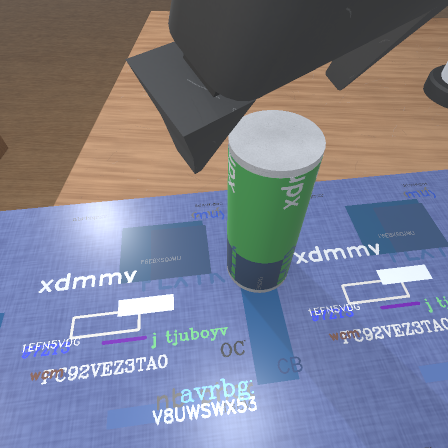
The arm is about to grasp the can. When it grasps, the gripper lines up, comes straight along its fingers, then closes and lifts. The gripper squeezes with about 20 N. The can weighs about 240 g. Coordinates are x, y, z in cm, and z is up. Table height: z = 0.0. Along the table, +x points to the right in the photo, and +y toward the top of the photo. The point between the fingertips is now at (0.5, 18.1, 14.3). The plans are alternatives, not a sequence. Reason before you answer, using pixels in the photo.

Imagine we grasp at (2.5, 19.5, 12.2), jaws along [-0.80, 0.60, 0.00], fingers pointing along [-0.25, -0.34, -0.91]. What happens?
Open fingertips: (228, 104) and (382, 169)
Their height above the table: 12.2 cm
Way in: clear.
The fingers overlap it by 1.1 cm from their tips.
They meet a corner or a slope.
That's too steep for friction to hold.
Answer: It slips out as the fingers close.

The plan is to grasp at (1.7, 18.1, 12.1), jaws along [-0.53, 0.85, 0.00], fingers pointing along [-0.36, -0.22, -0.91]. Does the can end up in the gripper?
Open fingertips: (238, 106) and (353, 208)
Their height above the table: 12.1 cm
Way in: clear.
The fingers overlap it by 1.7 cm from their tips.
Width at the pads: 5.1 cm
Once gripped, the pads press on it about 10° from head-on.
Weight: about 240 g
Center of mass: (264, 215)
The pads can hold that.
Answer: Yes.
